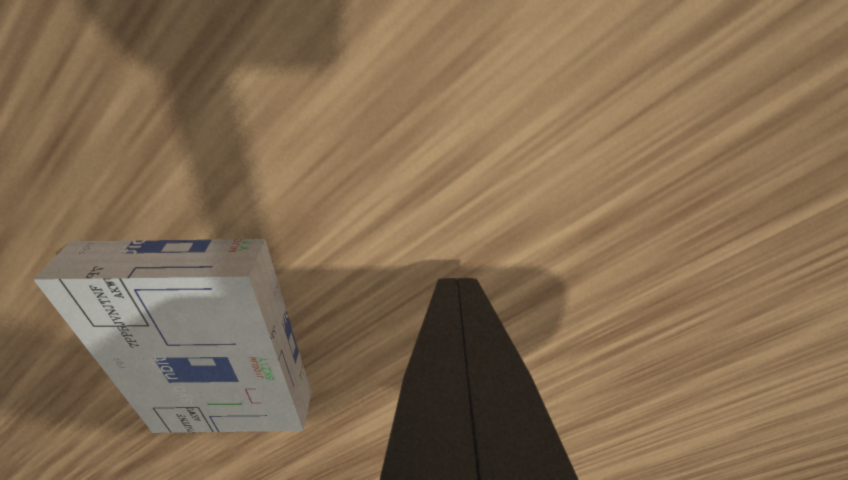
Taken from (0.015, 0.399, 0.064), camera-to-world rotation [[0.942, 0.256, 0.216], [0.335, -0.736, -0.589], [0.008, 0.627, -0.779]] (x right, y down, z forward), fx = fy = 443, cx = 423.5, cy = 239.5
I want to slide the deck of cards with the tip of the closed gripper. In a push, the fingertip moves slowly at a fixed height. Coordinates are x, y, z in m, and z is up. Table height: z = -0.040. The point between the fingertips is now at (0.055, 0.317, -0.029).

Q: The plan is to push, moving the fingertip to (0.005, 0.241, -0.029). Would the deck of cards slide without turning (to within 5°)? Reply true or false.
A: false
